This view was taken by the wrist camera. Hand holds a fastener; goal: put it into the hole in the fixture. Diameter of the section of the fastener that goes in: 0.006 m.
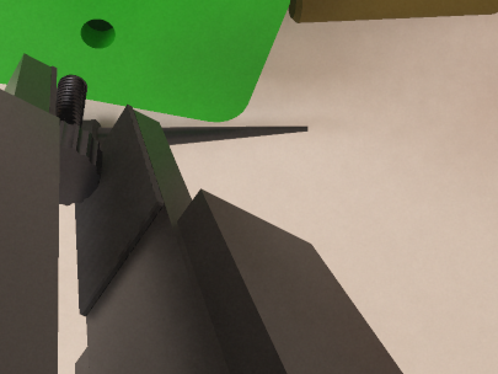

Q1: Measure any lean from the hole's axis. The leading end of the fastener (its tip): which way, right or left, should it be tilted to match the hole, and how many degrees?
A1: Right, 2°

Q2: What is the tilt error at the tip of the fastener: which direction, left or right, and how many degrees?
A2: Left, 2°

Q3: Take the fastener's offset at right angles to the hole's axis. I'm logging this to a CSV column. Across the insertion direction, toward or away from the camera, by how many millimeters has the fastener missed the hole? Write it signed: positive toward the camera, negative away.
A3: -3

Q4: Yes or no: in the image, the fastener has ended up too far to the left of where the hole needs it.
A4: Yes

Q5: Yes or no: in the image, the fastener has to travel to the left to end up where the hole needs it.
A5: No
